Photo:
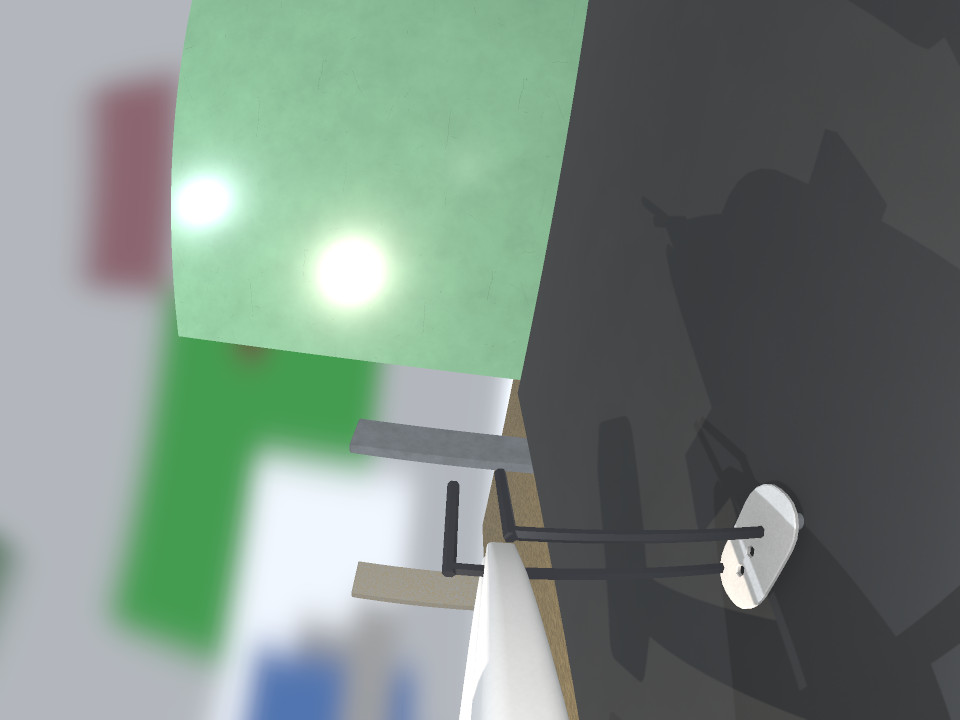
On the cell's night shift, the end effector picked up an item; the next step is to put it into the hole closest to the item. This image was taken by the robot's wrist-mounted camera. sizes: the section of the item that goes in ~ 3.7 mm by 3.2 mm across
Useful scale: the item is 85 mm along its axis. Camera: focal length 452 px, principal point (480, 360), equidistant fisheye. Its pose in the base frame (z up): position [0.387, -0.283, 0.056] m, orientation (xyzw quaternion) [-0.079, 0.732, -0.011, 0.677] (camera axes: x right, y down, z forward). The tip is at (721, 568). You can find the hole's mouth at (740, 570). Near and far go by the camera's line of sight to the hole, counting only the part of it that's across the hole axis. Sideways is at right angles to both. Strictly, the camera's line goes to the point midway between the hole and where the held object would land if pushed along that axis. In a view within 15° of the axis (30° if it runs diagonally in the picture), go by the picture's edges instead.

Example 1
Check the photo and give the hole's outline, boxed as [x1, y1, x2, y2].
[736, 564, 743, 576]
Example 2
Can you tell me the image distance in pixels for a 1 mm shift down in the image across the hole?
3.0
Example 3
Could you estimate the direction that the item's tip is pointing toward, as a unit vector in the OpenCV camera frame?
[0.99, 0.12, 0.08]
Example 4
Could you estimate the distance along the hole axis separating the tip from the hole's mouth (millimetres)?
9.2
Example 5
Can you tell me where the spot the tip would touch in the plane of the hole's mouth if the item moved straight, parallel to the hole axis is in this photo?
(743, 565)
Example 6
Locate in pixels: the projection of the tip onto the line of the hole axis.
(718, 572)
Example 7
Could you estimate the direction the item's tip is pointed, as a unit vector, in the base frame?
[0.00, 0.00, -1.00]
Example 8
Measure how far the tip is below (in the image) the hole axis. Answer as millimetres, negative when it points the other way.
-1.4
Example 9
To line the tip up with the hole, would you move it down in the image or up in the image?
down
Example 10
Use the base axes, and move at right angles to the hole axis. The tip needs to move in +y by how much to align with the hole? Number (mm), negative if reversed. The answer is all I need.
2.2
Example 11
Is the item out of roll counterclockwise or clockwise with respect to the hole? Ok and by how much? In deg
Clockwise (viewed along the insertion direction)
Unclear from this view: probably between 34.0 degrees clockwise and 0.0 degrees. A closer look or another angle would help.
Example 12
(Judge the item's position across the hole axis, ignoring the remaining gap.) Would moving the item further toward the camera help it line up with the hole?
No
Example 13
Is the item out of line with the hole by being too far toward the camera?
Yes
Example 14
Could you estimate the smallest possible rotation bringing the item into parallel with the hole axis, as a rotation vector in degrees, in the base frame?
[0, 0, 0]
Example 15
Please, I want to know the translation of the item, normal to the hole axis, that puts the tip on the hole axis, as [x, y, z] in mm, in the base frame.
[0.9, 2.2, 0.0]
